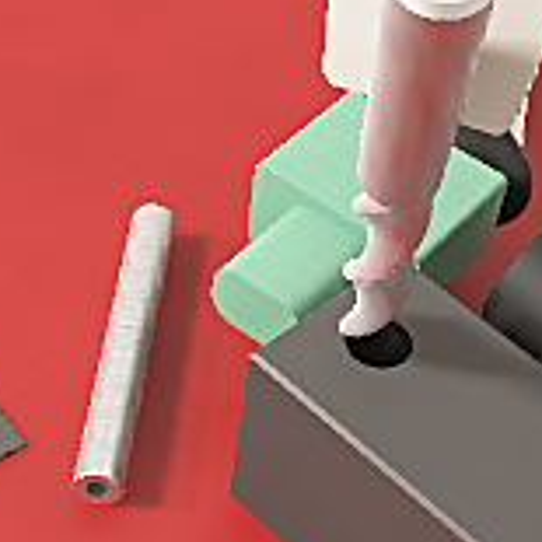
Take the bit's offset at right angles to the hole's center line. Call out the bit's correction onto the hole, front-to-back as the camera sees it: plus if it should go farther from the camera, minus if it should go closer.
-3.2 mm
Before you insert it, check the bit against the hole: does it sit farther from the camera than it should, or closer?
Farther
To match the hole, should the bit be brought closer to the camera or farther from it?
Closer
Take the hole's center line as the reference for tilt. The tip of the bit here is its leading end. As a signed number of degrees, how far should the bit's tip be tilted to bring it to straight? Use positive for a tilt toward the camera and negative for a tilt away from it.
+25°
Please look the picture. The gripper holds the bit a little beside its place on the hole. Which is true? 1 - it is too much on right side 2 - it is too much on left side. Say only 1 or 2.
2
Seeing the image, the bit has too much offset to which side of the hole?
The left
